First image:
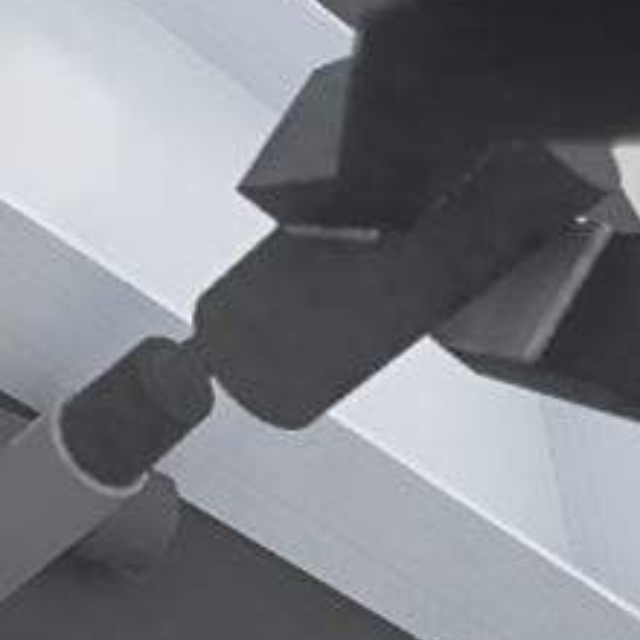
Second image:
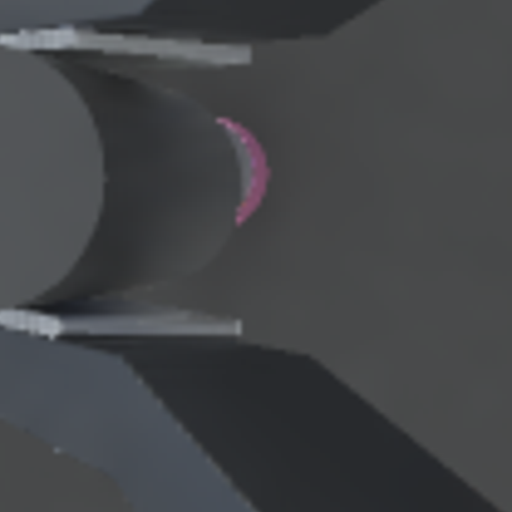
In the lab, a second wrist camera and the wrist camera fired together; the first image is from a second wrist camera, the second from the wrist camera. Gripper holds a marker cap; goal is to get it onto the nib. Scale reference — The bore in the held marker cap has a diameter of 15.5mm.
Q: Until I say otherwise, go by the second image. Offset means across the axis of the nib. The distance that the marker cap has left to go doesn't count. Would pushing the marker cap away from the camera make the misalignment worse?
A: No
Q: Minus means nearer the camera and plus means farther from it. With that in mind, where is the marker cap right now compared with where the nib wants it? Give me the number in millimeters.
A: -15.5 mm
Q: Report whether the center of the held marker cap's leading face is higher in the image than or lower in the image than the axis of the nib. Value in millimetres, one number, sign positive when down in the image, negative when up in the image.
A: 2.1
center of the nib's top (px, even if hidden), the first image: (227, 333)
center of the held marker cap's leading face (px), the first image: (257, 357)
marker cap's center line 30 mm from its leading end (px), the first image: (448, 197)
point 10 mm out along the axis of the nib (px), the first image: (278, 289)
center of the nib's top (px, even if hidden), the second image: (27, 157)
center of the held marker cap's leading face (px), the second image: (141, 186)
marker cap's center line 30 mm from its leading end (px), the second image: (37, 180)
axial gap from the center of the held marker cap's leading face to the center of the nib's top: 10.7 mm
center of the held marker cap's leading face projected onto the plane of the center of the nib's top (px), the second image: (169, 187)
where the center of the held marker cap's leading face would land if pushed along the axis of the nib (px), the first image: (198, 406)
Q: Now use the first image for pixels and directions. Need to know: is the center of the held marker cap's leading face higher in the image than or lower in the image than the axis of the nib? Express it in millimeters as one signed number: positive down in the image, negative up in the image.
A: 4.5
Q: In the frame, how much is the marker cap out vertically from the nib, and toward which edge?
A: 4.5 mm, toward the bottom edge
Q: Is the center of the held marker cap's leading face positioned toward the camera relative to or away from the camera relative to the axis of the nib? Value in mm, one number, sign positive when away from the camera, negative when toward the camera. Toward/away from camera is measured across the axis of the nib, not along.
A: -15.0
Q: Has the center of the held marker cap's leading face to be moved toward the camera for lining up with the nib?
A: no
